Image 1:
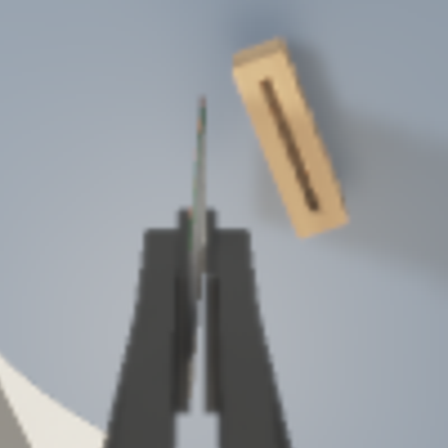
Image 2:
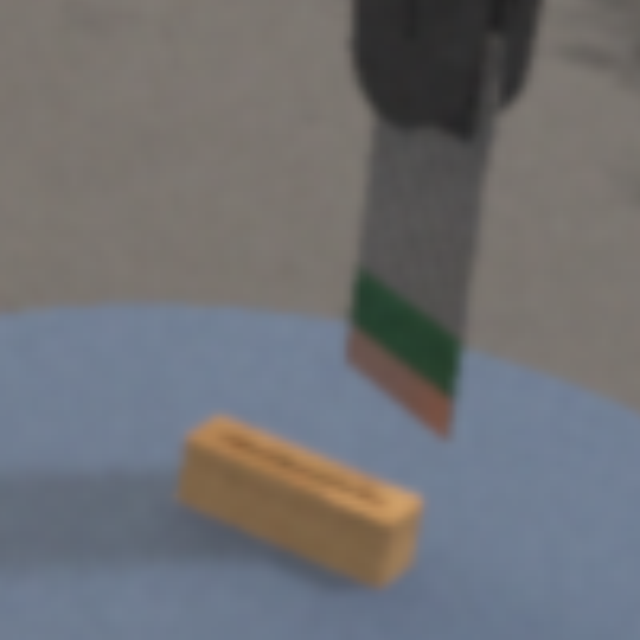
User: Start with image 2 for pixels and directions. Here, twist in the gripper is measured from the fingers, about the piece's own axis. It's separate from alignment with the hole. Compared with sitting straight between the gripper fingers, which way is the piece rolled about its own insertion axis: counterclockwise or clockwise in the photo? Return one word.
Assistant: clockwise

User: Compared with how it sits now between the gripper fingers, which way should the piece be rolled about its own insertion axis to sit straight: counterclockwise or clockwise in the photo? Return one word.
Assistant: counterclockwise

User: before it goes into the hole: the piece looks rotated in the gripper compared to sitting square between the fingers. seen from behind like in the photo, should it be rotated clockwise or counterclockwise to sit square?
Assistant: counterclockwise

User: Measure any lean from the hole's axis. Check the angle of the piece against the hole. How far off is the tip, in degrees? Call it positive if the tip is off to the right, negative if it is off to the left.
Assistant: +2.2°

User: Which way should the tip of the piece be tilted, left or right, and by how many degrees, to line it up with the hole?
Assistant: Left, 2.2 degrees

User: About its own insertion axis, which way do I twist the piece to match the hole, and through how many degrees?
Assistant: Counterclockwise, through 25.6 degrees.

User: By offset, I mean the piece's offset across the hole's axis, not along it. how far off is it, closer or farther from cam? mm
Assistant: farther, 7.4 mm

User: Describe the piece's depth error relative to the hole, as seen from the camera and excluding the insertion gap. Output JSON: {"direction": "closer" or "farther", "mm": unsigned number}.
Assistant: {"direction": "farther", "mm": 7.4}

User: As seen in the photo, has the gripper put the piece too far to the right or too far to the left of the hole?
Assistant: It has put it too far to the right.

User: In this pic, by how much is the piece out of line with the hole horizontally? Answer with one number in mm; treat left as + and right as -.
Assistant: -7.2 mm
